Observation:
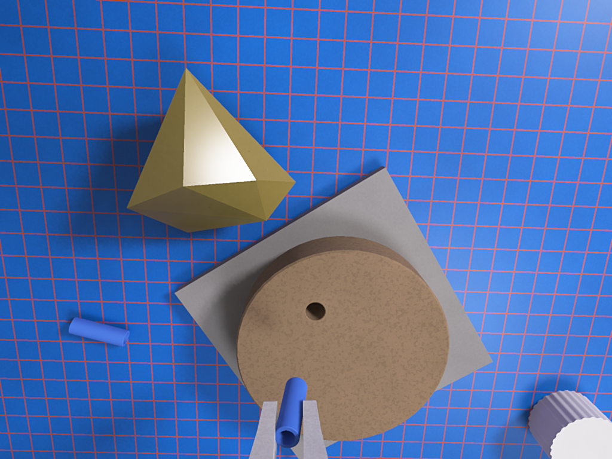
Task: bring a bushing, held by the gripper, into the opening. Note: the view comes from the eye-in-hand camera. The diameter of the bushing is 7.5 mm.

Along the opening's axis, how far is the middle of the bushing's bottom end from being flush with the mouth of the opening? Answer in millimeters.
24 mm
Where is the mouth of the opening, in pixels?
(315,311)
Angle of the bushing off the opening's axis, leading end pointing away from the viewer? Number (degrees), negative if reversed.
0
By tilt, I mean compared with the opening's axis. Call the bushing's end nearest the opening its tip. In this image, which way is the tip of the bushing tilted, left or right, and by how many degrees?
Right, 6 degrees
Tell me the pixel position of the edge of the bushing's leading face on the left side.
(285,386)
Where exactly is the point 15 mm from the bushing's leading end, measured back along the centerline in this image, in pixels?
(290,416)
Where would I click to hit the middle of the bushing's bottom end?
(296,386)
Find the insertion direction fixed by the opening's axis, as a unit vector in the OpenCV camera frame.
[-0.02, -0.26, 0.97]
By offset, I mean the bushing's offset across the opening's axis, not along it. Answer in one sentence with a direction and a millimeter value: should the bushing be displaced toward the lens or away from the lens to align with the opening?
It should be displaced 16 mm toward the lens.
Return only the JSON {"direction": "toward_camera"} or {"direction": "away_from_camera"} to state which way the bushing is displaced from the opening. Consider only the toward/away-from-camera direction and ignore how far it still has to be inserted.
{"direction": "away_from_camera"}
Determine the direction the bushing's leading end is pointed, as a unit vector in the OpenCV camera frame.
[0.09, -0.25, 0.96]
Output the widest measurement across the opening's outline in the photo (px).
20
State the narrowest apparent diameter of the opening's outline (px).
18
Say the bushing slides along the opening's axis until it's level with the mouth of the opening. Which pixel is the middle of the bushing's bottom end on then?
(296,348)
